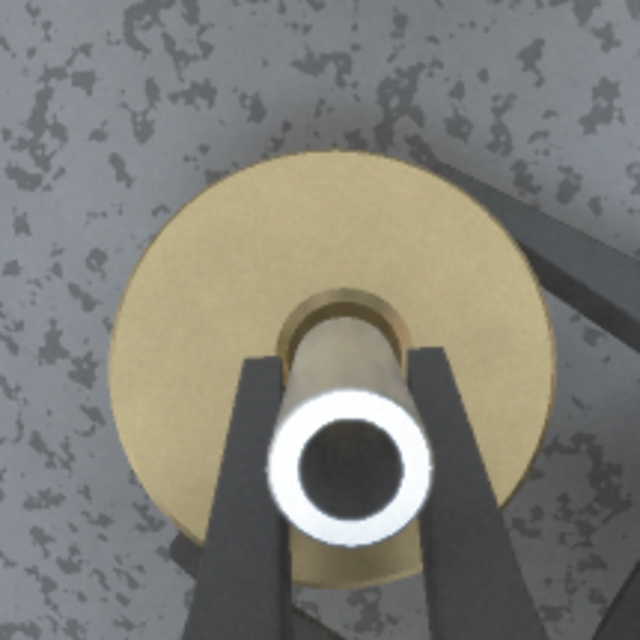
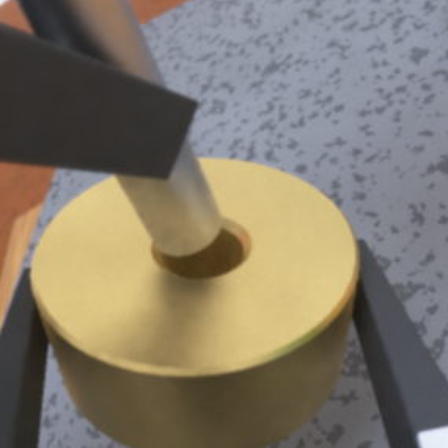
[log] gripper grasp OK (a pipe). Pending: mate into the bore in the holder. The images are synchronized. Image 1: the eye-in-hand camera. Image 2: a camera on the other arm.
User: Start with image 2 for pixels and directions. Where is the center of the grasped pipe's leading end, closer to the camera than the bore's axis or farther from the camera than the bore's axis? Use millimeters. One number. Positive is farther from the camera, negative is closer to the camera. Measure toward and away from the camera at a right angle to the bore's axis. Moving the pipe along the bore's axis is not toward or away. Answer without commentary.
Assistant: -1.8

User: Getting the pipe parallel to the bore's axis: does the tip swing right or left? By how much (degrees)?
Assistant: left, 14.9°

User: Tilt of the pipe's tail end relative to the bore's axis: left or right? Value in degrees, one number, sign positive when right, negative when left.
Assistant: -14.9

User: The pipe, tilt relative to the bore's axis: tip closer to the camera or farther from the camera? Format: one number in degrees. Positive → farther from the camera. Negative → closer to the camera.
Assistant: +11.2
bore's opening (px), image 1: (344, 355)
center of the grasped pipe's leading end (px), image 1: (344, 367)
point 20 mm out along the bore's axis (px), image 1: (344, 324)
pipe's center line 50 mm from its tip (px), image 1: (348, 436)
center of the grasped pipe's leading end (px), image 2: (186, 225)
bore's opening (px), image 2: (201, 244)
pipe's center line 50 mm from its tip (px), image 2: (77, 7)
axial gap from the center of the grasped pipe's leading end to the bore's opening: 6.6 mm
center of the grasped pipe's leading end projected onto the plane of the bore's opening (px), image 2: (188, 251)
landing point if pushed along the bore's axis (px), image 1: (344, 376)

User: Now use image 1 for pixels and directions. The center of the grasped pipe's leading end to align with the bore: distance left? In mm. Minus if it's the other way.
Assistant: 0.0
